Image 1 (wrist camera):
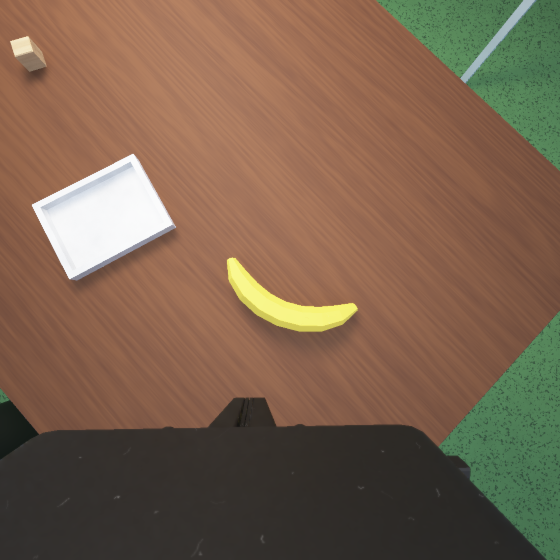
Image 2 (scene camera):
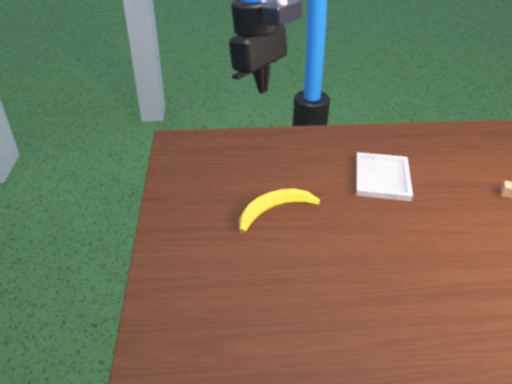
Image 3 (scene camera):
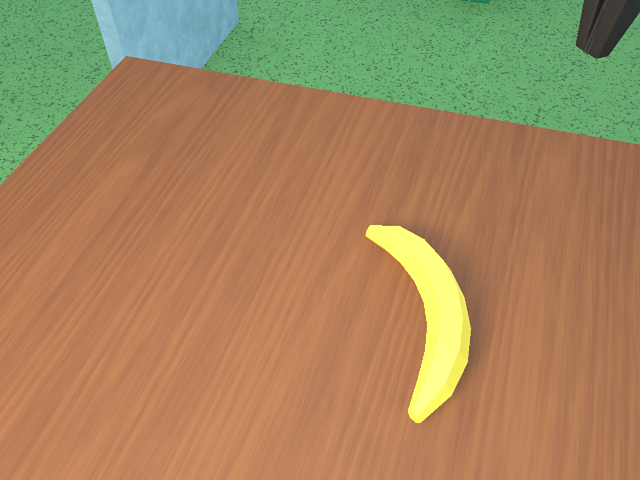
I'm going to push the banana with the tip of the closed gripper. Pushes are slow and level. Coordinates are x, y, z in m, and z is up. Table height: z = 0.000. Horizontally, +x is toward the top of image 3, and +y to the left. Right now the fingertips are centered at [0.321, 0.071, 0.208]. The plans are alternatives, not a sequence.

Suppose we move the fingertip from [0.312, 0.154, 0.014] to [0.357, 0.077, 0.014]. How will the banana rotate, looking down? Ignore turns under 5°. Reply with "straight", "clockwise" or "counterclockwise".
clockwise

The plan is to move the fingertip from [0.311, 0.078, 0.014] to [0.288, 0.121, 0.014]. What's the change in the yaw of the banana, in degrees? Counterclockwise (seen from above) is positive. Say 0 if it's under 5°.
-19
